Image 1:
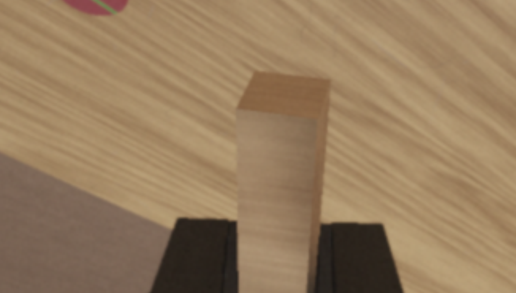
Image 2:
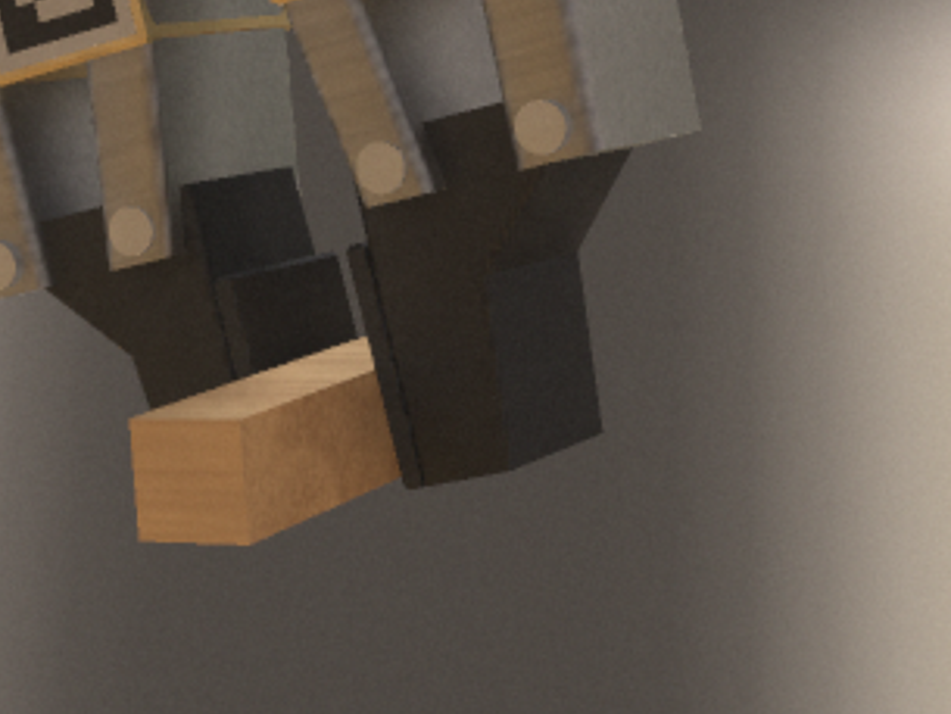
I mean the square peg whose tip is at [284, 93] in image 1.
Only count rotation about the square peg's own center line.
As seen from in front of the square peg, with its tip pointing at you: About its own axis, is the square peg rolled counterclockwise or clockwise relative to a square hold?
Clockwise
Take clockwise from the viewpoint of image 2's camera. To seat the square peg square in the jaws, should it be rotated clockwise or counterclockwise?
Counterclockwise
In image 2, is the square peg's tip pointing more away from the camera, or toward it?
Toward
